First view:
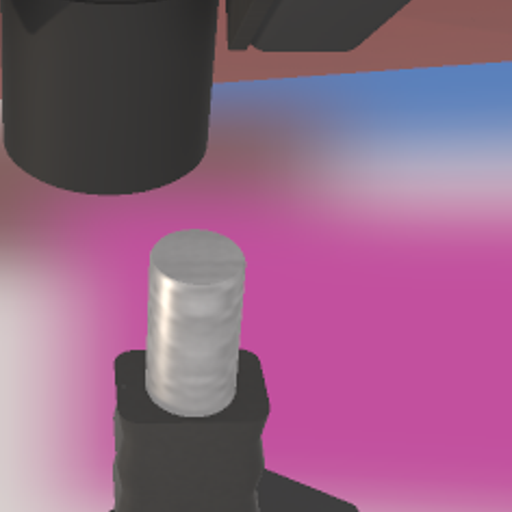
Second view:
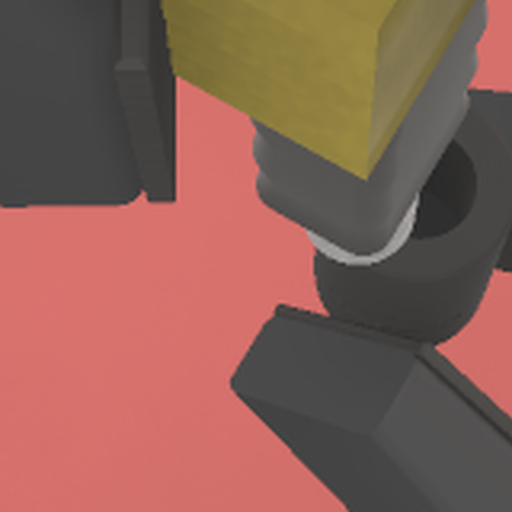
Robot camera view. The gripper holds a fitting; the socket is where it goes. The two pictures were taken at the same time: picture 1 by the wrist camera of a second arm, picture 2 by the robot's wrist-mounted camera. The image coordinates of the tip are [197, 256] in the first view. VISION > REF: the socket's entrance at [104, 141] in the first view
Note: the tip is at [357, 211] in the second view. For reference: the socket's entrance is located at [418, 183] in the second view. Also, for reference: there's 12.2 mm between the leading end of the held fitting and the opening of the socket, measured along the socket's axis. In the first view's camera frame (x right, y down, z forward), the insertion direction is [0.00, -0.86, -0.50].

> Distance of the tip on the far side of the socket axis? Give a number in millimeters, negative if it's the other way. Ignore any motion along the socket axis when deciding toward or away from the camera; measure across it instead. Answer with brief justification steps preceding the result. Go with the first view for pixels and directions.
The first view: tip at [197, 256], socket at [104, 141]
The second view: tip at [357, 211], socket at [418, 183]
Let g be the gap along the axis, d the offset away from the first view's camera, and s the offset to the right in the first view
s ≈ 8.0 mm
In the first view it looks 9.4 mm out along the axis: 0.85 g - 0.52 d + 0.03 s = 9.4
In the second view it looks -3.8 mm across the axis (right is positive): -0.98 d - 0.21 s = -3.8
Solving: g = 12.1 mm, d = 2.2 mm
=> 2.2
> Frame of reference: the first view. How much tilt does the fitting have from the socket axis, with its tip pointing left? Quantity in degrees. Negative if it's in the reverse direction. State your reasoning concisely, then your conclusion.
Tip at [197, 256]
20 mm back along its center line: [187, 429]
If it were straight, that would be at [183, 430]
The difference has a component of 4.0 px right
At about 10.95 px/mm, that's 4.0 / 10.95 = 0.4 mm
Its tail end leans asin(0.4 / 20) = 1° that way, so its tip points left
=> 1
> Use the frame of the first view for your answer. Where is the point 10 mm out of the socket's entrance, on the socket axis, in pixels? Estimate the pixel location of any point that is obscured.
[101, 244]
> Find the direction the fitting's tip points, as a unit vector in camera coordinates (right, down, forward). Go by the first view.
[-0.02, -0.86, -0.51]
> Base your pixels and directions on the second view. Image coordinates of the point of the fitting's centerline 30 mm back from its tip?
[370, 47]
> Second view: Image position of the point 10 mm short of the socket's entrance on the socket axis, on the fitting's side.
[428, 138]
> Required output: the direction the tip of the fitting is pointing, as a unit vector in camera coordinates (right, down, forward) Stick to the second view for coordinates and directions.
[0.01, 0.28, 0.96]
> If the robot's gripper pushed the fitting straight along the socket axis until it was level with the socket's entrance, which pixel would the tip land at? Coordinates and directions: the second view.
[352, 260]
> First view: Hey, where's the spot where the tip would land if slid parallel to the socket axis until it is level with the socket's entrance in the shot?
[207, 132]
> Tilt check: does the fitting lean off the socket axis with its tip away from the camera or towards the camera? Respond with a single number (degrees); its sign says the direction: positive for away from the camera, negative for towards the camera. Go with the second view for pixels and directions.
1
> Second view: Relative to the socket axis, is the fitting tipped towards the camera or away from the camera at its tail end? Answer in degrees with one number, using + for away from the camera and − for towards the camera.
-1
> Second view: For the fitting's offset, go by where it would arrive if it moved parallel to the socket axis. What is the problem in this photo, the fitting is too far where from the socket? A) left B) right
A
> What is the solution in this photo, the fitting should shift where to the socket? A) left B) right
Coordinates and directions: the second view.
B
